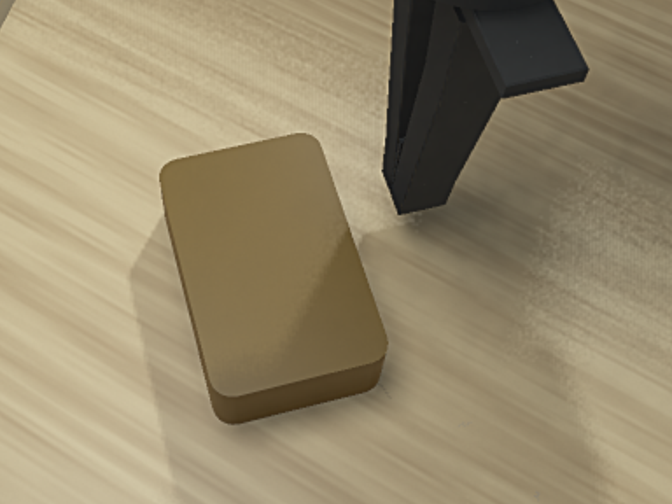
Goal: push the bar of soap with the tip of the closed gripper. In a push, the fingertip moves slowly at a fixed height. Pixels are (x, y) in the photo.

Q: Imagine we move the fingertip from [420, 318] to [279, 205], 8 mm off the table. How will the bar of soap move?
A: It slides, and turns counterclockwise by about 15° (seen from above).
